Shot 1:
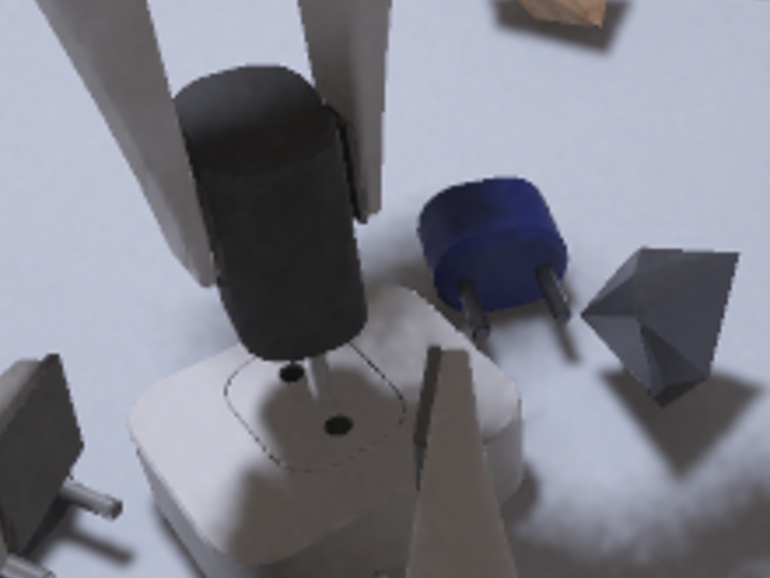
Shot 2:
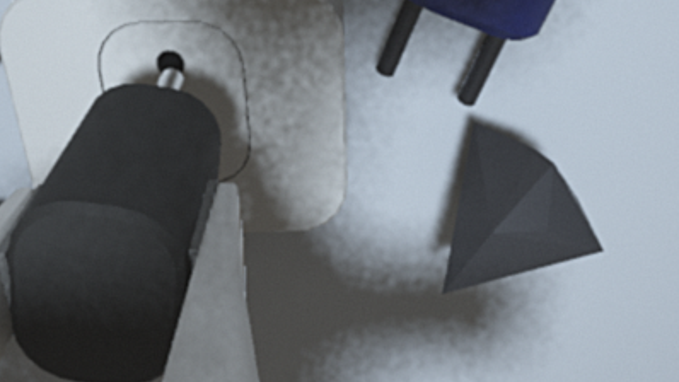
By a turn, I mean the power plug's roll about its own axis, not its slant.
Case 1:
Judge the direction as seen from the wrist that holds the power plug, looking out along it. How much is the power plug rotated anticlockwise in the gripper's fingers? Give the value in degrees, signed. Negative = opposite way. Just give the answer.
-10
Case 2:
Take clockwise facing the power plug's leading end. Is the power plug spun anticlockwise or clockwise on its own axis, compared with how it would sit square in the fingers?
Anticlockwise
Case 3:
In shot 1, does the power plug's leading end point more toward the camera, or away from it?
Away
